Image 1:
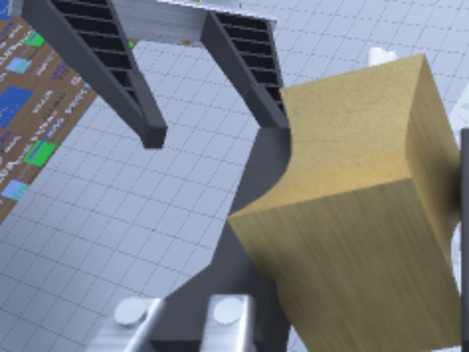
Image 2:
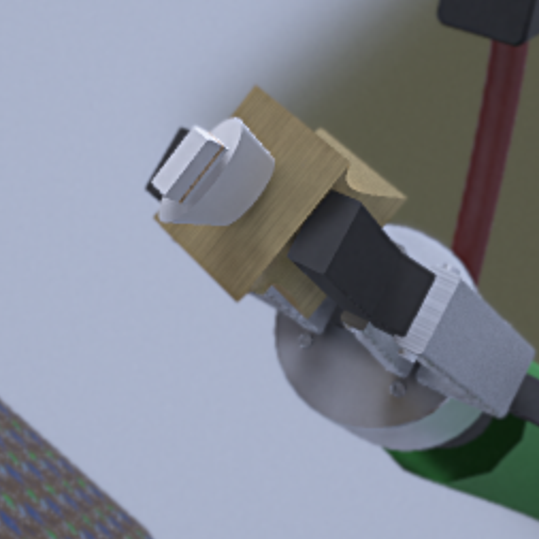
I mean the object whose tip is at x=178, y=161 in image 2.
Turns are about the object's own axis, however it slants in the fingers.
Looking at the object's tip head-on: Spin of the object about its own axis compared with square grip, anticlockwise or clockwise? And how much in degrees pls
clockwise, 16 degrees
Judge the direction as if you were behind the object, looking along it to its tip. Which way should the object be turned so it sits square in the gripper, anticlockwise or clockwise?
clockwise
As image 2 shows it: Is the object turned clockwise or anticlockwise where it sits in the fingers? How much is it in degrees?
clockwise, 16 degrees
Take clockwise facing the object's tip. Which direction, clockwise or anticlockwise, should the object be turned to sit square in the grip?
anticlockwise
